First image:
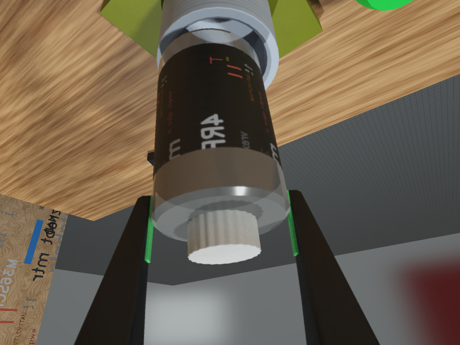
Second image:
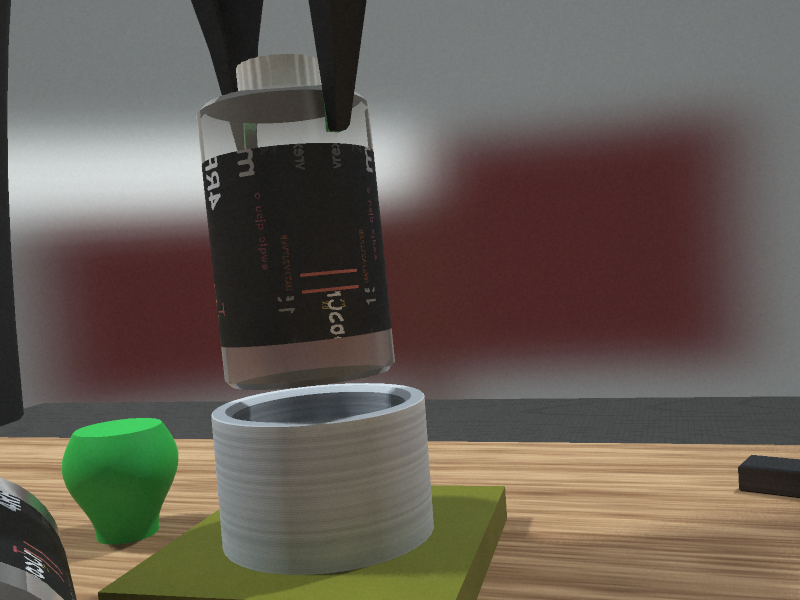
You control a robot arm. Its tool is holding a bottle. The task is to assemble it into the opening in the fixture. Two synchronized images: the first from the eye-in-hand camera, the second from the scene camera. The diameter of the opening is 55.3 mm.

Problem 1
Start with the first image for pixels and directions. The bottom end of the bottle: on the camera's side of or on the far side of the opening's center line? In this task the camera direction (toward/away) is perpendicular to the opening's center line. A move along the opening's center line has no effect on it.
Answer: Camera's side
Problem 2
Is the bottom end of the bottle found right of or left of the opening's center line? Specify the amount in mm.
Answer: Left, 5 mm
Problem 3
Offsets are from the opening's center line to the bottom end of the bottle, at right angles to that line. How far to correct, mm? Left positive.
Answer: -5 mm
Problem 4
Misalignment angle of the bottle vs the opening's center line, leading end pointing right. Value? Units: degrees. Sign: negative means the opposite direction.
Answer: -2.5
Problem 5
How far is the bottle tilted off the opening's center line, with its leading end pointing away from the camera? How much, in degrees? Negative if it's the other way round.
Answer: +0.3
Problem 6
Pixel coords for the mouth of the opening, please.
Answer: (218,67)
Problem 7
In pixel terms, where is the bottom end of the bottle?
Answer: (209,72)
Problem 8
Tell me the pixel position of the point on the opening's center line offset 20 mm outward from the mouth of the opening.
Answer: (219,93)
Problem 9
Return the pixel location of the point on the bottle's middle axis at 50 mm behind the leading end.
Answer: (216,149)
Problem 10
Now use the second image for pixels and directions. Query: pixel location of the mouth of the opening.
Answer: (319,401)
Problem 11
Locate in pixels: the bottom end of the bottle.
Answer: (311,376)
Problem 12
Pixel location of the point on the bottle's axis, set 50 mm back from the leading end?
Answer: (294,216)
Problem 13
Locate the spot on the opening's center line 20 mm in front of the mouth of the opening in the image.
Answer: (314,339)
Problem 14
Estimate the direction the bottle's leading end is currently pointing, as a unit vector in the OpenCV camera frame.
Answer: [0.10, 0.99, 0.02]
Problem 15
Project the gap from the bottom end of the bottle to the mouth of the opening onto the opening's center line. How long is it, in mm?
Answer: 9 mm
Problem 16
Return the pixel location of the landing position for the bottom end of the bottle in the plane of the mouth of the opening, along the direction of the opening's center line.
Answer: (313,405)
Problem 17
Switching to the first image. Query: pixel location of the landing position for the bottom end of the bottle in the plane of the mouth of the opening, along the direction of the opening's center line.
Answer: (209,61)
